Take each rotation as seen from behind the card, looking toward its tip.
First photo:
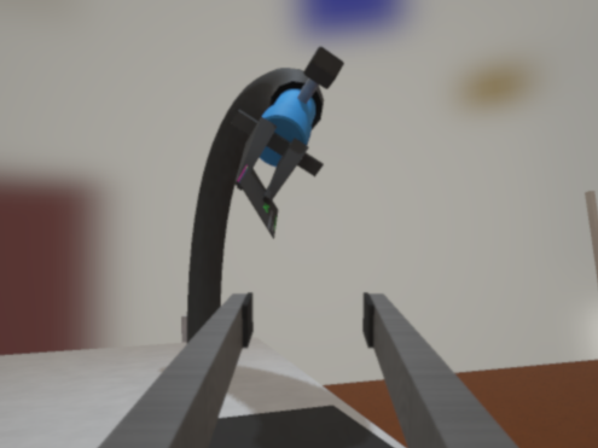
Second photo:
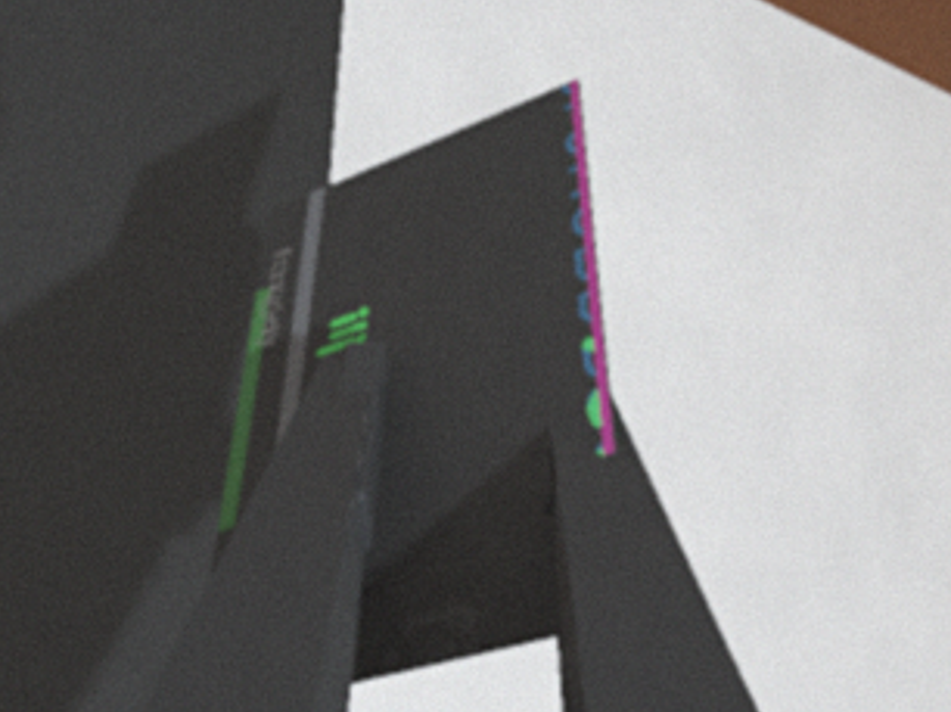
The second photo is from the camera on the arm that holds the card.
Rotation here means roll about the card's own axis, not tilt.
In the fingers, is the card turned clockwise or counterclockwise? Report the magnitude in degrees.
Counterclockwise, 28 degrees
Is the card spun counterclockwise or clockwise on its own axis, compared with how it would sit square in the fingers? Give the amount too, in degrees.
Counterclockwise, 28 degrees
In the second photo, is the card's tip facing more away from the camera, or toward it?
Away
